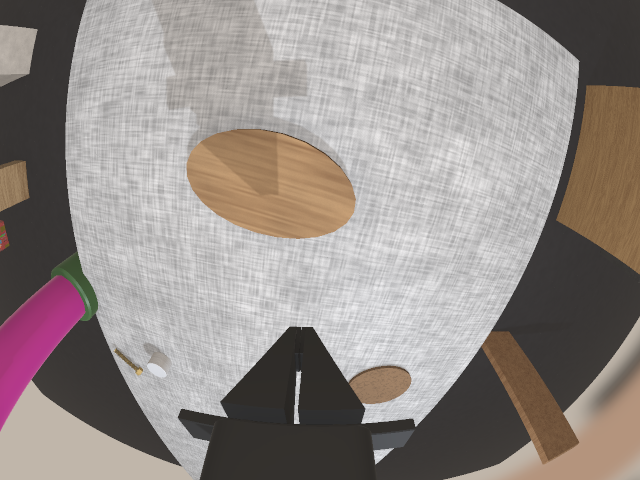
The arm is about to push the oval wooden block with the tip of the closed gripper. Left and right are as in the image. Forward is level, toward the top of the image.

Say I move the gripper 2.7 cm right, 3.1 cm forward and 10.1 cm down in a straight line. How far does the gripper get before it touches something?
About 9.0 cm
